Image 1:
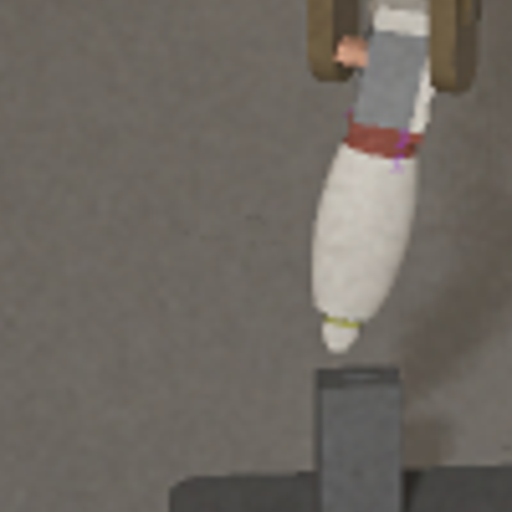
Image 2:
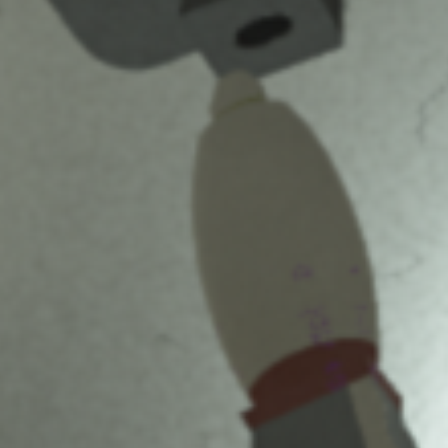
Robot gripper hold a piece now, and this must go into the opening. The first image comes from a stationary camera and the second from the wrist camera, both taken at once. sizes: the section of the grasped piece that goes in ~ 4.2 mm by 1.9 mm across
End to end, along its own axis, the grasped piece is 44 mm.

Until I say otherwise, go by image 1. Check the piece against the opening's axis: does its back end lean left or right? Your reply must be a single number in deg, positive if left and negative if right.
-11

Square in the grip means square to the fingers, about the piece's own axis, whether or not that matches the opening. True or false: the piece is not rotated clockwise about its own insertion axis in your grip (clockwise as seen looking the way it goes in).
True

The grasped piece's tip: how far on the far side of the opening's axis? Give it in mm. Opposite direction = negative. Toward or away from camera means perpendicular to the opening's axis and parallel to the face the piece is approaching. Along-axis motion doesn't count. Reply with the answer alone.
0

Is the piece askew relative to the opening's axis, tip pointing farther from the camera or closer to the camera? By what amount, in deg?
8° farther

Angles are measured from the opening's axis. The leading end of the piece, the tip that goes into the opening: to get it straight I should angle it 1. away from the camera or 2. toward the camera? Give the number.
2
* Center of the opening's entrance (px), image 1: x=358, y=376
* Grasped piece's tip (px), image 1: x=337, y=348
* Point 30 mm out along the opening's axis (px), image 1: x=356, y=128
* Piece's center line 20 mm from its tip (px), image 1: x=370, y=194
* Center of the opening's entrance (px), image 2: x=262, y=31
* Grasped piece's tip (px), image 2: x=230, y=78
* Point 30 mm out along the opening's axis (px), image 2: x=247, y=362
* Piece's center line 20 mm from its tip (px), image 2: x=292, y=298
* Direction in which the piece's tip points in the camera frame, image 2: [-0.21, -0.81, 0.55]
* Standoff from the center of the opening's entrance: 4 mm
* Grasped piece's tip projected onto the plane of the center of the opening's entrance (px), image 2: x=232, y=45
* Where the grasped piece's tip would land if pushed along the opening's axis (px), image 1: x=337, y=378
